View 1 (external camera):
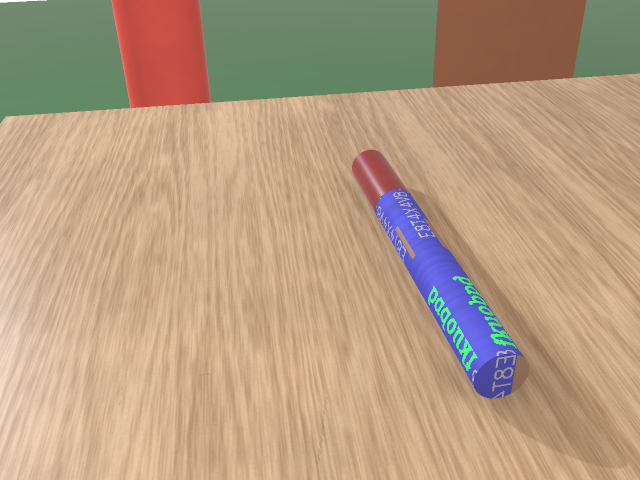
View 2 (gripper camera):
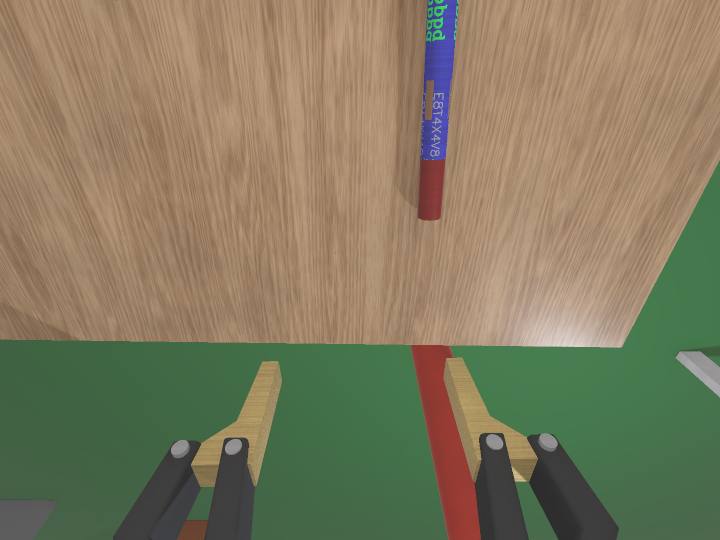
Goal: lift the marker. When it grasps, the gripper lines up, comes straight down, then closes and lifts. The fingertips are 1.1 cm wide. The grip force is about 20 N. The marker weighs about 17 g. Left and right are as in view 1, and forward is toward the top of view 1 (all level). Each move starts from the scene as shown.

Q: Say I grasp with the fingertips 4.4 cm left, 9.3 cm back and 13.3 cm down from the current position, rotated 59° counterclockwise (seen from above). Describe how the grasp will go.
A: A finger hits the marker on the way in.

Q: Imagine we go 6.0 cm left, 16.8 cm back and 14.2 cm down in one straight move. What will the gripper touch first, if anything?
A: The marker

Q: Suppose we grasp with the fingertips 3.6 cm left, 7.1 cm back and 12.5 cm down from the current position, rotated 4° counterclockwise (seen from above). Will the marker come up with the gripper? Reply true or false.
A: false
